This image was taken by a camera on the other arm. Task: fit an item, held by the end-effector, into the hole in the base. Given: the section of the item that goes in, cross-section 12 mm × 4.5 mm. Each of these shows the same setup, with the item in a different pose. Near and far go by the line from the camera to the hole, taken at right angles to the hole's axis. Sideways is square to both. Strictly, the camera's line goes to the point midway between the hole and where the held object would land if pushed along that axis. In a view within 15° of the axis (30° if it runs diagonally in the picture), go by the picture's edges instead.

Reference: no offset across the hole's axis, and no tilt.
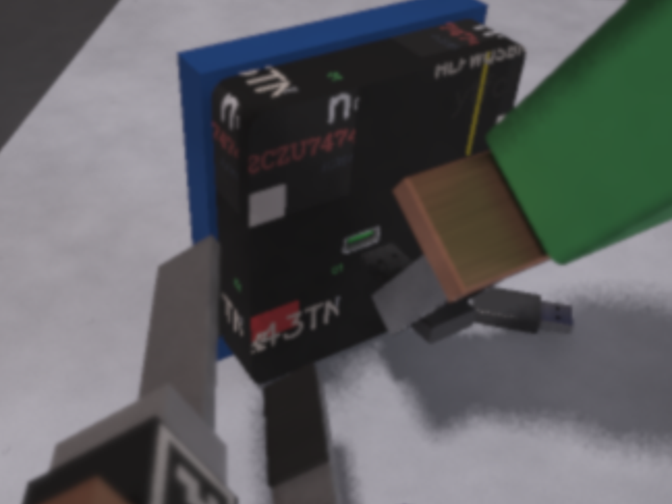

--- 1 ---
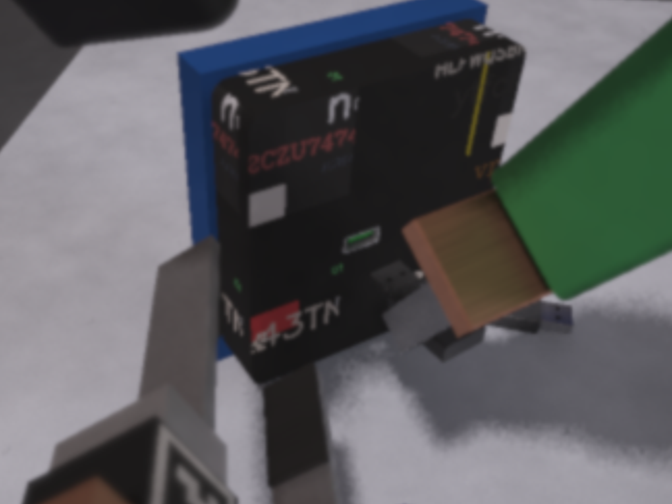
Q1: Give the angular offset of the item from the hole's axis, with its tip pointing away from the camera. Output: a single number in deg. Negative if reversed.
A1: -3
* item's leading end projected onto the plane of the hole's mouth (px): [367, 255]
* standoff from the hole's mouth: 9.2 mm

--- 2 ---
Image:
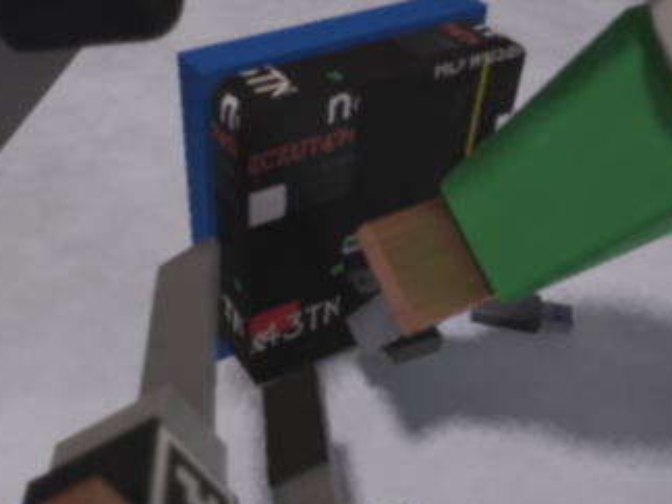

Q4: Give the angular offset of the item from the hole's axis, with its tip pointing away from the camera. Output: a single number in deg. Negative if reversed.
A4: 4

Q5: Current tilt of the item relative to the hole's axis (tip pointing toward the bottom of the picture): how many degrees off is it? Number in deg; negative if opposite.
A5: -6
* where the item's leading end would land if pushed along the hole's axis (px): [360, 272]
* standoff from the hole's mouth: 0.9 mm

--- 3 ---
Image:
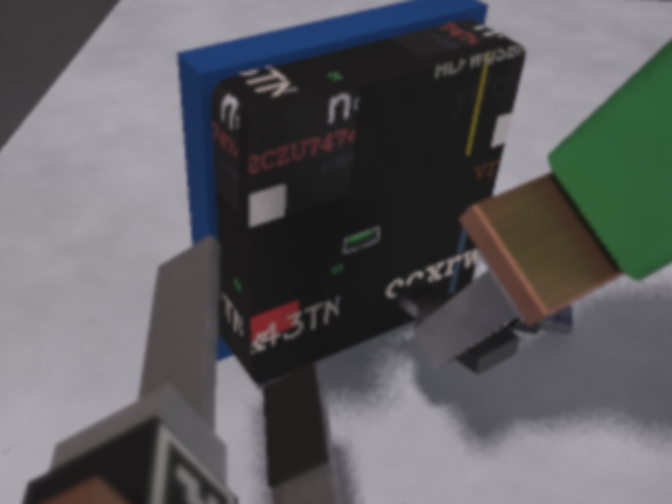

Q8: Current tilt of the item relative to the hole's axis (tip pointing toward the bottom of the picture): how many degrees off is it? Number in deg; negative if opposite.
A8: 6
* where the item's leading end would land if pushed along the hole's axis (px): [371, 253]
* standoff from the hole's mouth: 20.2 mm

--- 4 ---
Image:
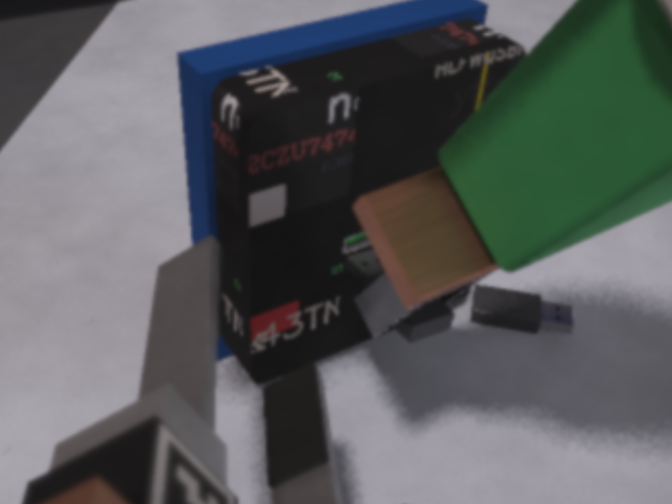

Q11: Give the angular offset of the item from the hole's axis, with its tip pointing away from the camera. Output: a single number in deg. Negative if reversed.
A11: 0

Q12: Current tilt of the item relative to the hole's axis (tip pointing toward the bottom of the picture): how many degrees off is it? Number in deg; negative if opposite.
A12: 0
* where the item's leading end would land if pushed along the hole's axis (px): [360, 257]
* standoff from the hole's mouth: 0.1 mm

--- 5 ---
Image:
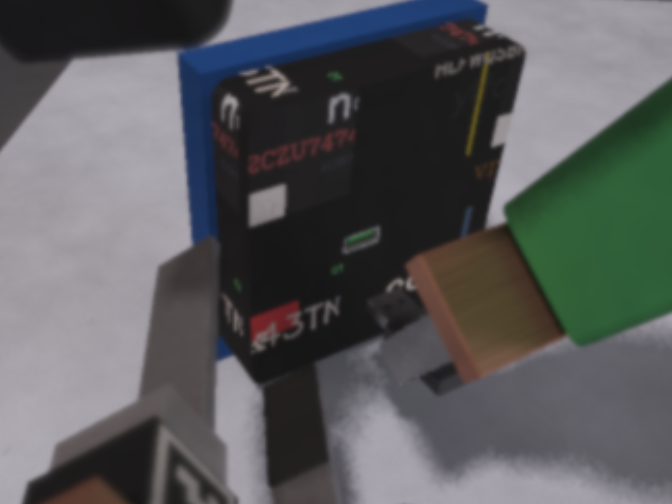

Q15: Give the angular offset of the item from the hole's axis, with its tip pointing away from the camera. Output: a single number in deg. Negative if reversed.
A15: 0

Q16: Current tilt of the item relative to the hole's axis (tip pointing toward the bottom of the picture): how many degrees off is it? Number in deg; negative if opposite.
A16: 0
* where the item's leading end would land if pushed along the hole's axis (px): [345, 261]
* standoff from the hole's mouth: 20.4 mm

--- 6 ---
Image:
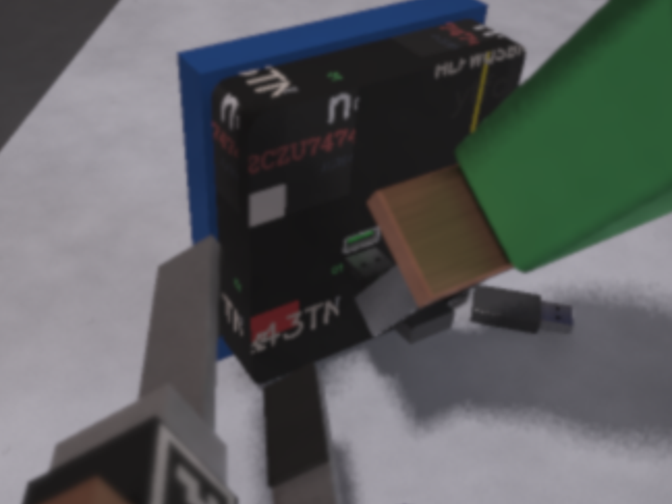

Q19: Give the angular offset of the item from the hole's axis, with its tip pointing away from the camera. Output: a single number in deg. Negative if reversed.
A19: 0

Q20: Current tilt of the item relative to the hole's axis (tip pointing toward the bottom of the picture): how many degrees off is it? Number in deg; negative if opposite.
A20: 0
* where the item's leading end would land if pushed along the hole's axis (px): [358, 256]
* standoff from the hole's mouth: 0.9 mm

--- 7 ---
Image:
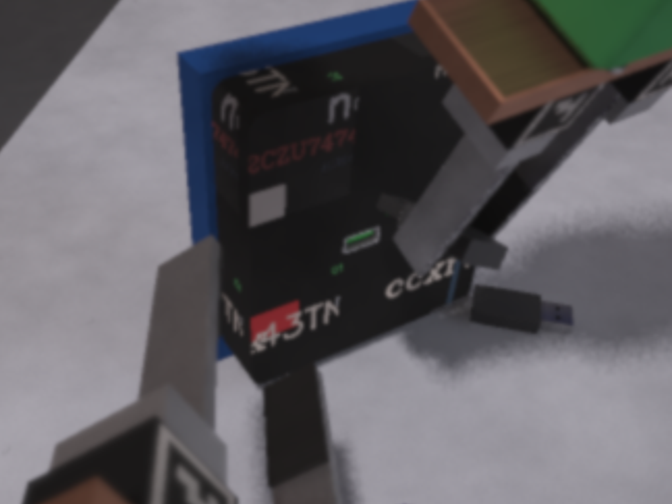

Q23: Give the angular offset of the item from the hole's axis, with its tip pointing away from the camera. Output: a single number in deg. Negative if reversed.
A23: 5

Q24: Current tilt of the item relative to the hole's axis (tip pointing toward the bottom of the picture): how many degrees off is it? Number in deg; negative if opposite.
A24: 8
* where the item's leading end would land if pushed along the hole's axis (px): [370, 185]
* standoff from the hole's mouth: 11.0 mm
